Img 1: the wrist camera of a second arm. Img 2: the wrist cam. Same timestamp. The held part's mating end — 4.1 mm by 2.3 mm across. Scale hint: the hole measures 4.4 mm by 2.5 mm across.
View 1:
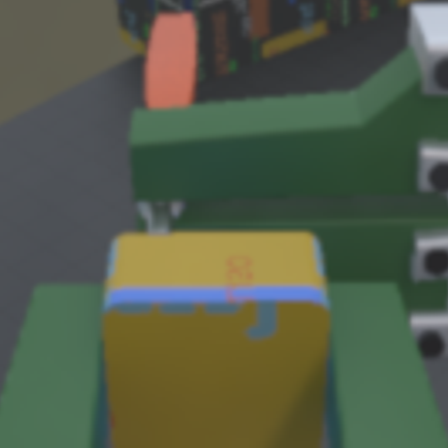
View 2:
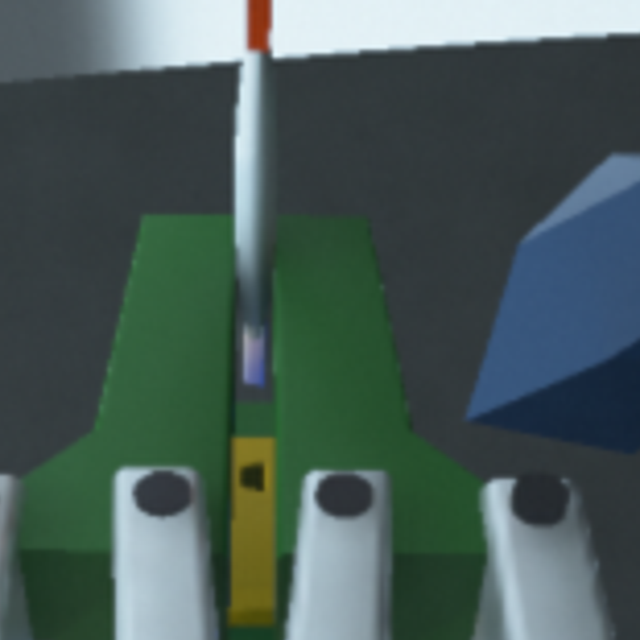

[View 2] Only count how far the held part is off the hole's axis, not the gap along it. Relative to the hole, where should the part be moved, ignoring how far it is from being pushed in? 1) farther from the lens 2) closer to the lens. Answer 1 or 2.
2

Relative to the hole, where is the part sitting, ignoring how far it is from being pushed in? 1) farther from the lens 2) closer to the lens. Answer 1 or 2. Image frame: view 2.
1

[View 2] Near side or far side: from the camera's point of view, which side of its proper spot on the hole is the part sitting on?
Far side
